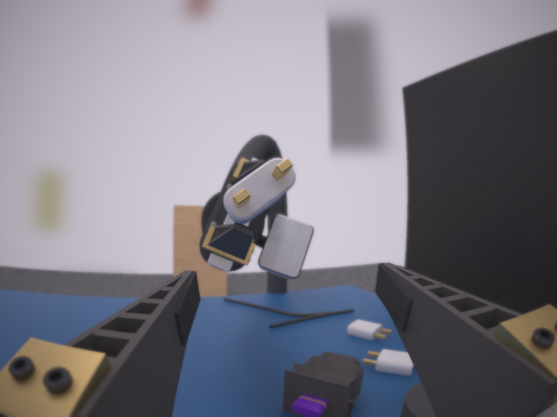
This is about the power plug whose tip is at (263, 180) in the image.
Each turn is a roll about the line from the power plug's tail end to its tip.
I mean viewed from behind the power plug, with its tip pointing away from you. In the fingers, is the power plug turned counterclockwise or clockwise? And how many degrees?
Counterclockwise, 31 deg
